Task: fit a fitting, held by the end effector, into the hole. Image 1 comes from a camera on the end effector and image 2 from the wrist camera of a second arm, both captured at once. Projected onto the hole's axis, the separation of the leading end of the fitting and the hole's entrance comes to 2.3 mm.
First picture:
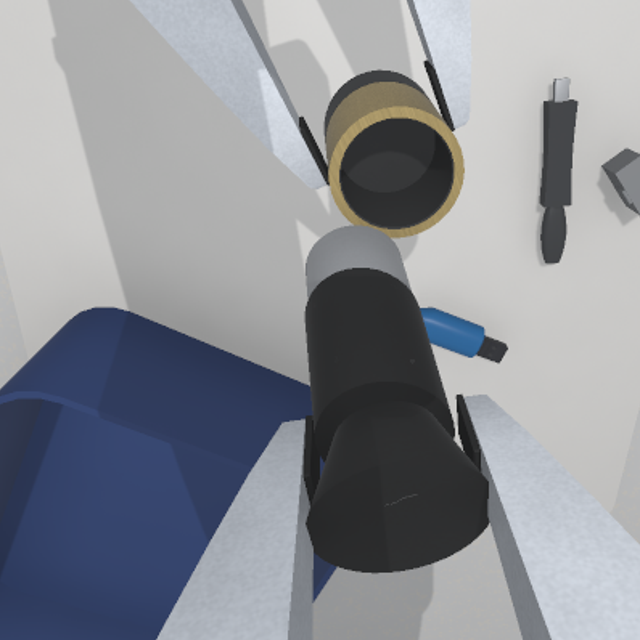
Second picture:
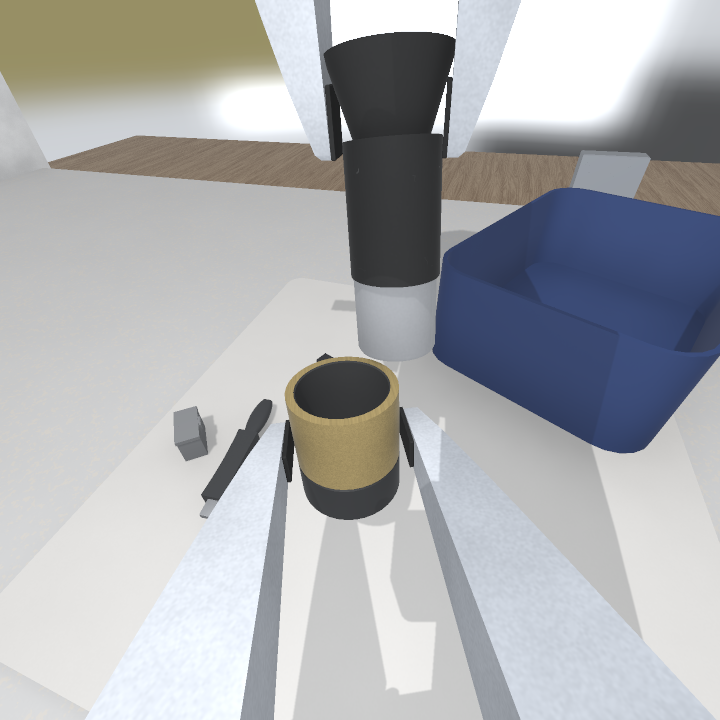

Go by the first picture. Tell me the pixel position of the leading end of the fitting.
(353, 265)
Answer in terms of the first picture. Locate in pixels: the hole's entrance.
(397, 176)
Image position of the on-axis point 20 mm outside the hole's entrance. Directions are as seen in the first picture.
(409, 210)
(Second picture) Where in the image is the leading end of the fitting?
(396, 345)
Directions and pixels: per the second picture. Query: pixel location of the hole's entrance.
(341, 386)
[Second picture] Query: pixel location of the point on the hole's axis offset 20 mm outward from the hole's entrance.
(335, 323)
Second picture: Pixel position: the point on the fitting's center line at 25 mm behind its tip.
(394, 266)
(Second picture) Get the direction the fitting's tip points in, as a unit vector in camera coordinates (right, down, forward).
[0.06, 0.89, 0.46]
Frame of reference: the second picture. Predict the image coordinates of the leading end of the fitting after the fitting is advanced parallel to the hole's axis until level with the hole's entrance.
(396, 351)
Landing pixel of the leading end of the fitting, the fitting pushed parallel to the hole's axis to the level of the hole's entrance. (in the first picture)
(353, 260)
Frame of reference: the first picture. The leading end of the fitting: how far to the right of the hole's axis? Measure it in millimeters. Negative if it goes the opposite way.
-15.4
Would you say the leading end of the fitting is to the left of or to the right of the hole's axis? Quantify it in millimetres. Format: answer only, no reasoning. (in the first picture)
15.4 mm left
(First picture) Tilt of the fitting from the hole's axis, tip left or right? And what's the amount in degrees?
0.8 degrees left
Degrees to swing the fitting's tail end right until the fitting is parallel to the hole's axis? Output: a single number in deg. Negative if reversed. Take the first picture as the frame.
-0.8
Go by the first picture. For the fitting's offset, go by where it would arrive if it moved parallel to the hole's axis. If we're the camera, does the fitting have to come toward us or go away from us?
toward us
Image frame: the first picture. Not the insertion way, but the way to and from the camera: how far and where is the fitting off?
19.3 mm too far from the camera
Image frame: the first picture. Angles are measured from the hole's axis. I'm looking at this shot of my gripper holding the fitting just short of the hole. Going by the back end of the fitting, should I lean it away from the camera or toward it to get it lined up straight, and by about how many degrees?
Toward the camera, 5.3°
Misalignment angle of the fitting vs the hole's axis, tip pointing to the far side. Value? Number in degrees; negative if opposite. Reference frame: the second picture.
-5.3
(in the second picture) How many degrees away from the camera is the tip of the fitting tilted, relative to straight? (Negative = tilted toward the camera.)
-5.3°
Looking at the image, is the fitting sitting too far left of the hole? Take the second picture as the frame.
No
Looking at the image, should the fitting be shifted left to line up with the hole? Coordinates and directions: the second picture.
Yes
